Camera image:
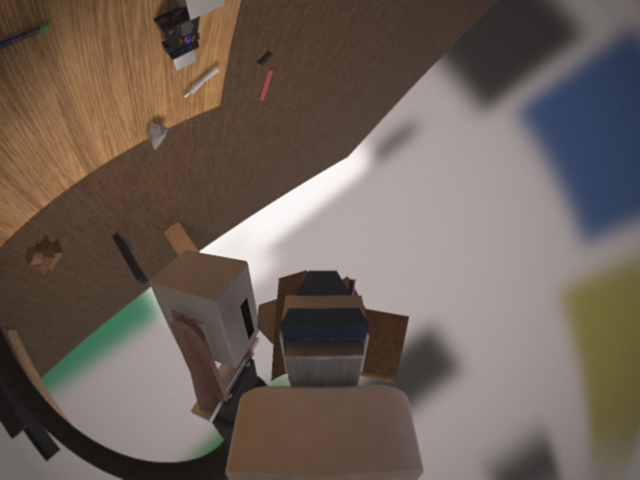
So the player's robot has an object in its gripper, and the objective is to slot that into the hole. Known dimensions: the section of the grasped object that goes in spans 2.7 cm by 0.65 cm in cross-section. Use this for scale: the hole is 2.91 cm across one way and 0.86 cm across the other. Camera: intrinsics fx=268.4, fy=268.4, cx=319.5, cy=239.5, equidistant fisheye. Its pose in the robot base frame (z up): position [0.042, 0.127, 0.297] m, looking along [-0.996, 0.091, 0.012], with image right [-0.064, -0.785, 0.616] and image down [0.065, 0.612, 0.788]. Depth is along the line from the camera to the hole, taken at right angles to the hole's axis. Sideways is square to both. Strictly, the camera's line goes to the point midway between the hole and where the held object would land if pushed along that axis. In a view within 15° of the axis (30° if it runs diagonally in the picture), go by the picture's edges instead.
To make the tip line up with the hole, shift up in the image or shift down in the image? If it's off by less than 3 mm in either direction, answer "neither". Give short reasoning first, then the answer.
Tip at (259, 315), hole at (247, 319)
Gap along the axis ≈ 8.6 mm
Pushed straight in, it lands at (246, 312)
Its miss has a component of 6.4 px up in the image
Scale that way ≈ 1.64 px/mm
Offset = 6.4 / 1.64 = 3.9 mm
Final answer: Down
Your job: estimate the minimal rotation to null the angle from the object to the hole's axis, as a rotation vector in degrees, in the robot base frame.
[0, -5, -5]
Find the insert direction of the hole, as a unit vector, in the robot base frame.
[-0.18, 0.71, -0.69]
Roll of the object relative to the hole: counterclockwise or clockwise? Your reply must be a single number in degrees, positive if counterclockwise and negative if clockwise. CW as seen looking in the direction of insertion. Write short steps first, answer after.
Across its tip, its midline runs from (258, 326) to (260, 304)
Matched to the hole, that would run from (261, 324) to (257, 306)
So it's rolled about 25° clockwise
Final answer: -25
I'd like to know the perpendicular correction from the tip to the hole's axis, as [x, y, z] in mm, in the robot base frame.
[-2.1, 3.4, 4.0]
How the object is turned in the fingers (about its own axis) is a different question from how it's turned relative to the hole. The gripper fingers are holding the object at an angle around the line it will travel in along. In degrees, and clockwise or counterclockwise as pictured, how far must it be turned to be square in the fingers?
25 degrees, counterclockwise
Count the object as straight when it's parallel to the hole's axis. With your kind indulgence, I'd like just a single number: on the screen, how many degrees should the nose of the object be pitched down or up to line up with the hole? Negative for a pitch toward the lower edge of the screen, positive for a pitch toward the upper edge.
-3°
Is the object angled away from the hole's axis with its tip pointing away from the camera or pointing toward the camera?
Away
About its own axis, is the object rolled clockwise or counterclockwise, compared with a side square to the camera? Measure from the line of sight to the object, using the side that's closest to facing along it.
Counterclockwise
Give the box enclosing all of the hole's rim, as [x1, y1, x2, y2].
[240, 297, 254, 340]
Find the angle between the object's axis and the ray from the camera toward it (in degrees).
60
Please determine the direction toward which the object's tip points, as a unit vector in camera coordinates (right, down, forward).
[-0.93, -0.13, 0.35]
